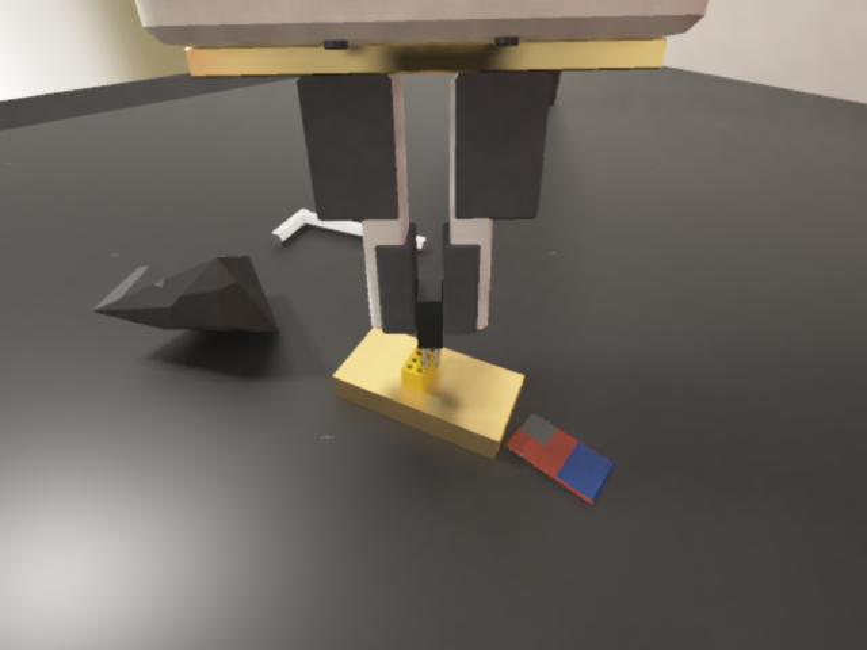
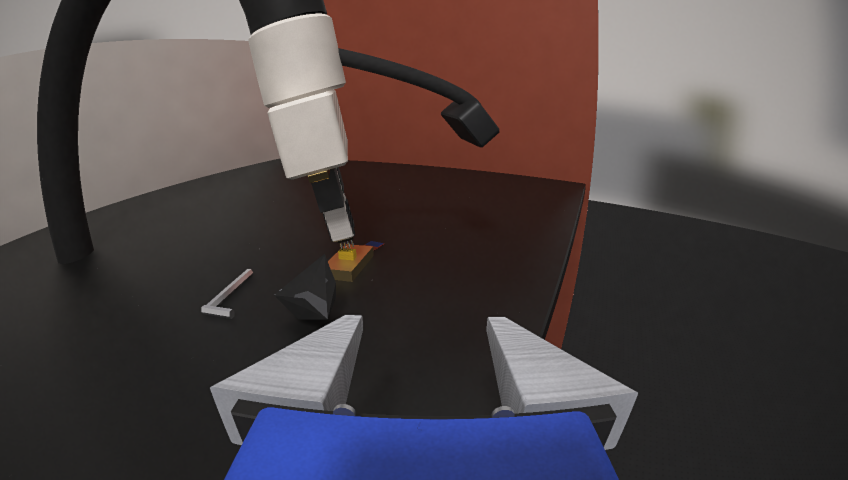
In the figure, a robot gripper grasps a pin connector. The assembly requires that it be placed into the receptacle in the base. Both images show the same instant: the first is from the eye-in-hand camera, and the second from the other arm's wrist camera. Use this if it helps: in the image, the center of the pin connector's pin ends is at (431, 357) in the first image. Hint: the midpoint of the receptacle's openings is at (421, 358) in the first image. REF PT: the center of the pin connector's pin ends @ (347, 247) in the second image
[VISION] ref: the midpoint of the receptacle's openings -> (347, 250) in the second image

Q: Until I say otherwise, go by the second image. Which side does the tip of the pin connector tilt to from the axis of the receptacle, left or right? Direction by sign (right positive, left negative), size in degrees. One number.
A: 12

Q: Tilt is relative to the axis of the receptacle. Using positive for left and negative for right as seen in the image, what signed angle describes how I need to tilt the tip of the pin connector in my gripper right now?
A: 12°

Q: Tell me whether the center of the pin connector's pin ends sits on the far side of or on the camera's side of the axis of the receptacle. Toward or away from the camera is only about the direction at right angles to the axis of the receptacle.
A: Far side

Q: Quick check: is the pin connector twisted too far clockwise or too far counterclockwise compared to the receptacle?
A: counterclockwise
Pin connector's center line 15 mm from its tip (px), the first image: (430, 318)
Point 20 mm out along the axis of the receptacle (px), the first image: (424, 312)
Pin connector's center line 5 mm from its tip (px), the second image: (346, 242)
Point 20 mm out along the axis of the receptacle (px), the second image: (345, 229)
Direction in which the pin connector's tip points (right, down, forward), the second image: [0.18, 0.87, 0.45]
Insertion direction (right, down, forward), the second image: [0.00, 0.93, 0.36]
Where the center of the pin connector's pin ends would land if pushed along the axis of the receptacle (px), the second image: (347, 248)
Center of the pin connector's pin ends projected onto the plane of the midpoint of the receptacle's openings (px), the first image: (431, 360)

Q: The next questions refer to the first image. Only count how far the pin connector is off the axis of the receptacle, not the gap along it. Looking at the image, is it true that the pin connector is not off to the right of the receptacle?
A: No

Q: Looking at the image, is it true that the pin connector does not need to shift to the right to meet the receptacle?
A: Yes

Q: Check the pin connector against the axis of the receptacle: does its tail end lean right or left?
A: Left

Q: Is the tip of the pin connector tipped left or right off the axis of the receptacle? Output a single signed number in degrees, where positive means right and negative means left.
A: 4
